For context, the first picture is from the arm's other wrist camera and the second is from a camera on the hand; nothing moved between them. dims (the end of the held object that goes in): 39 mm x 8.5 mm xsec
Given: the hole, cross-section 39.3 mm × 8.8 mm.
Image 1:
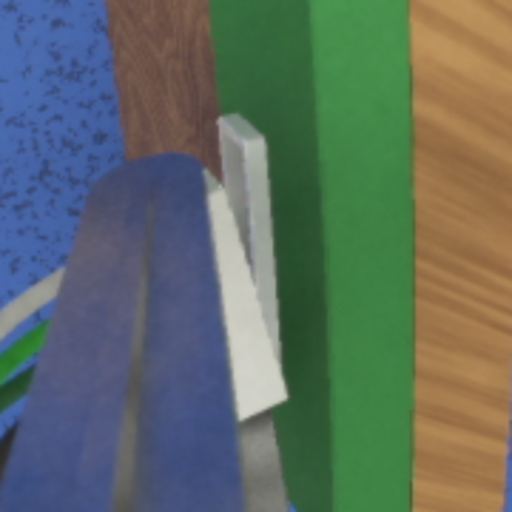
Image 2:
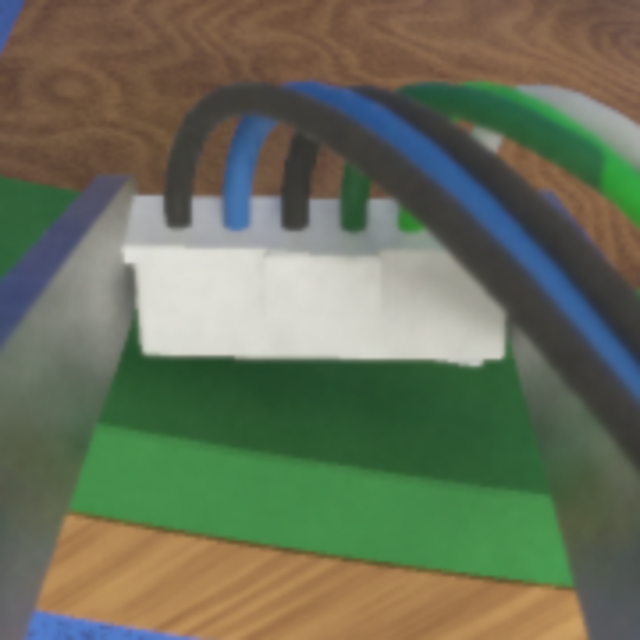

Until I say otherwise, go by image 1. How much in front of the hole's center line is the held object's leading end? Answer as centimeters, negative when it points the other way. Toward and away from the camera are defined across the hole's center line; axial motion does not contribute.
+1.19
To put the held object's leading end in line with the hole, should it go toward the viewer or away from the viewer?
away
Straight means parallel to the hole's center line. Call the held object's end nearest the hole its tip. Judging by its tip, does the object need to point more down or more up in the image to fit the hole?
down
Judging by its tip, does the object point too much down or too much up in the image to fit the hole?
up
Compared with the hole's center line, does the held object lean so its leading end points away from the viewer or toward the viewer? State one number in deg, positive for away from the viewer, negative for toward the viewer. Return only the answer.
-5
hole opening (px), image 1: (241, 251)
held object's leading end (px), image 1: (249, 287)
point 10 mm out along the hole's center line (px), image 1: (182, 266)
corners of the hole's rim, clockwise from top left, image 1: (221, 129), (241, 148), (259, 365), (240, 339)
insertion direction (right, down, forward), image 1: [0.95, -0.23, 0.20]
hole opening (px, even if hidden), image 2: (311, 284)
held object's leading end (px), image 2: (323, 334)
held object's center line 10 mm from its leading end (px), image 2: (323, 261)
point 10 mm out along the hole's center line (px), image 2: (327, 216)
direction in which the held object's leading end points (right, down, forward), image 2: [-0.01, 0.85, 0.53]
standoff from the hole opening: 0.38 cm
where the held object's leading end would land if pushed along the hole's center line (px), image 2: (317, 359)
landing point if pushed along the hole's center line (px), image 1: (272, 281)
